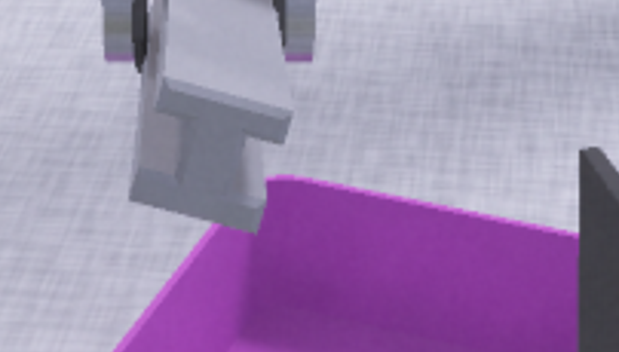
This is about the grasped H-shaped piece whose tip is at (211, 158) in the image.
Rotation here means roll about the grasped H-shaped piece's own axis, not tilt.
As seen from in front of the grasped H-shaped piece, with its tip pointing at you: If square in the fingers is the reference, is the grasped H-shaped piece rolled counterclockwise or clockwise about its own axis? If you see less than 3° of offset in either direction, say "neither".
clockwise
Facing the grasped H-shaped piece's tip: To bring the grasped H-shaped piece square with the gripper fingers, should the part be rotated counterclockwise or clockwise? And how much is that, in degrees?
counterclockwise, 16°
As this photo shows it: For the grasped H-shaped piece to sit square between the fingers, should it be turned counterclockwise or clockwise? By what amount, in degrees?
counterclockwise, 16°
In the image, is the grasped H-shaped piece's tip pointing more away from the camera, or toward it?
toward
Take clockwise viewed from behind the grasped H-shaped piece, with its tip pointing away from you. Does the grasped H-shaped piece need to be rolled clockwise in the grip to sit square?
yes
